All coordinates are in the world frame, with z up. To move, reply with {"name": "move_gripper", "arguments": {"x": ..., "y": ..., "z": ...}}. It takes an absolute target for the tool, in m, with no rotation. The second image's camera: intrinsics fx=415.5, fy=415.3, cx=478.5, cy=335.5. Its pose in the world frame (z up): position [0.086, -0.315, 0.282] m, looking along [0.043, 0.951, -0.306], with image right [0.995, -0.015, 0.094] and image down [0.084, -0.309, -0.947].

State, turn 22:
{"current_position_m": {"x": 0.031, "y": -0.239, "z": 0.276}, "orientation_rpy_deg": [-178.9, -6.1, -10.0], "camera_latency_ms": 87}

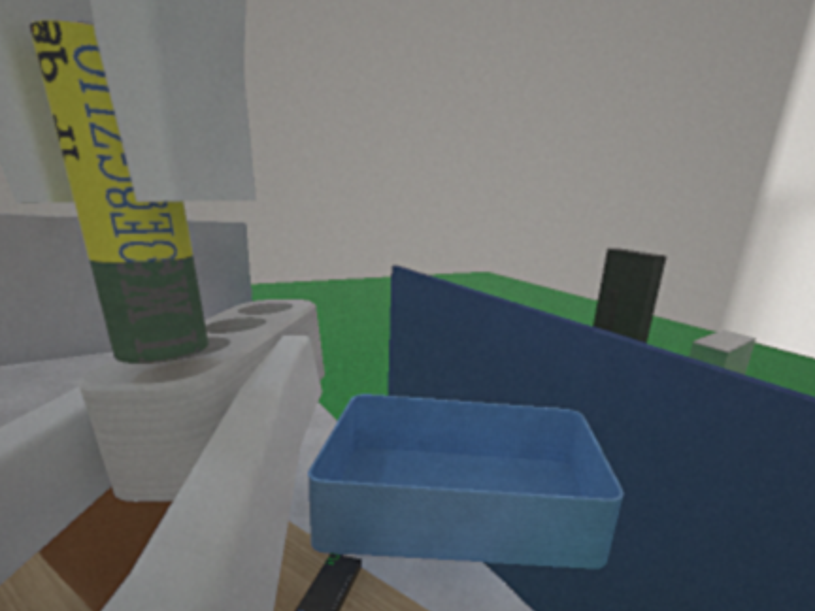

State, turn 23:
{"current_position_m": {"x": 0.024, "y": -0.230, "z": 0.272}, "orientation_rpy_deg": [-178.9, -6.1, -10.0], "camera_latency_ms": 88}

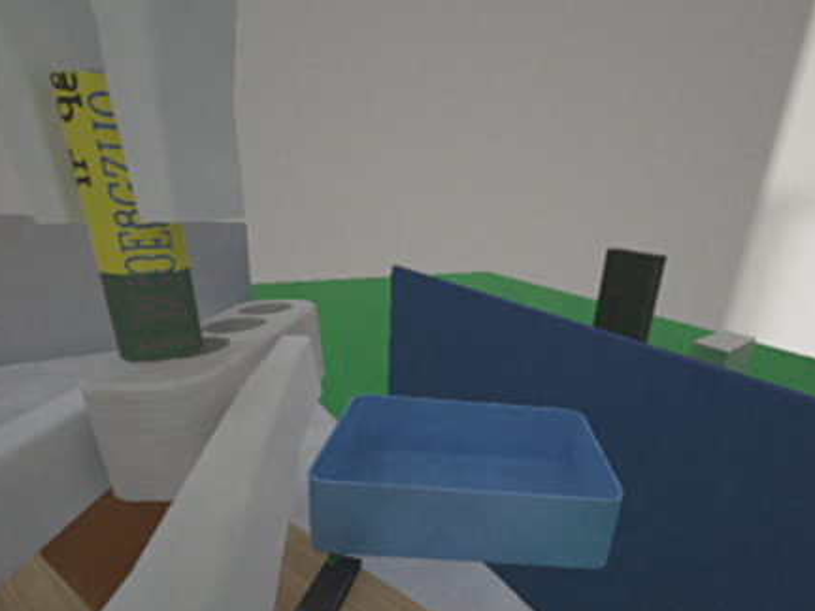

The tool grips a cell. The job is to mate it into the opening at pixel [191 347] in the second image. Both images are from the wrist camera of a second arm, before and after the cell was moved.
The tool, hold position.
{"name": "move_gripper", "arguments": {"x": 0.024, "y": -0.230, "z": 0.272}}
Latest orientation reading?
[-178.9, -6.1, -10.0]
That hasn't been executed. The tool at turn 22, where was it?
{"x": 0.031, "y": -0.239, "z": 0.276}
